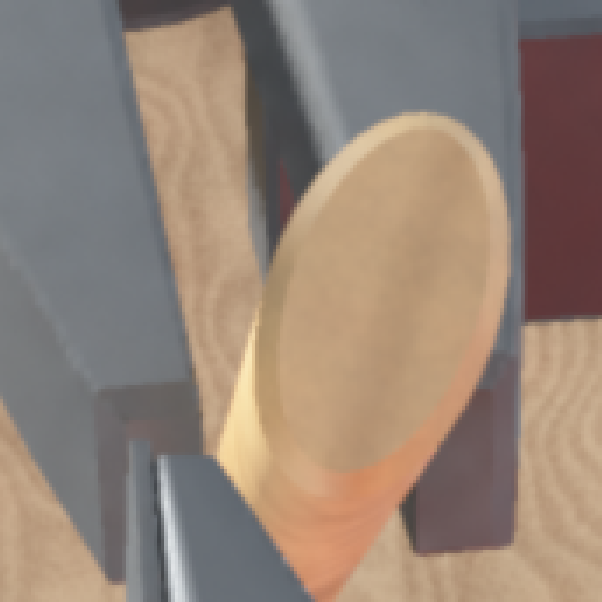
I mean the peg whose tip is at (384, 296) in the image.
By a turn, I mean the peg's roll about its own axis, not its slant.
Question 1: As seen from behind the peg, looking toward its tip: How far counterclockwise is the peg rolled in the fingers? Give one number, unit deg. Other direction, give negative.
25.0
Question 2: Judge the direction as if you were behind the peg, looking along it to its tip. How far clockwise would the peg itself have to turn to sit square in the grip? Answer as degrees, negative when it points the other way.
25.0
